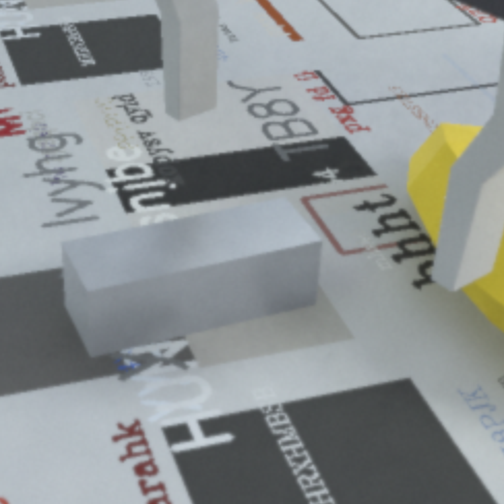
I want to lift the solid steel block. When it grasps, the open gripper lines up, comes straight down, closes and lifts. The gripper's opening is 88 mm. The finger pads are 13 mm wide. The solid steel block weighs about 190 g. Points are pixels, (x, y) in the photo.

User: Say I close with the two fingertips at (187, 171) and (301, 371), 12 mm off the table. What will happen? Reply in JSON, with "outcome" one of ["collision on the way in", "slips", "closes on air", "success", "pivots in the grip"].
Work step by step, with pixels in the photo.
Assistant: Way in: clear.
The fingers overlap it by 7 mm from their tips.
Width at the pads: 21 mm
Once gripped, the pads press on it head-on.
Weight: about 190 g
Center of mass: (191, 274), 11 mm horizontally from the middle of where it's gripped
The pads can hold that.
Answer: {"outcome": "success"}
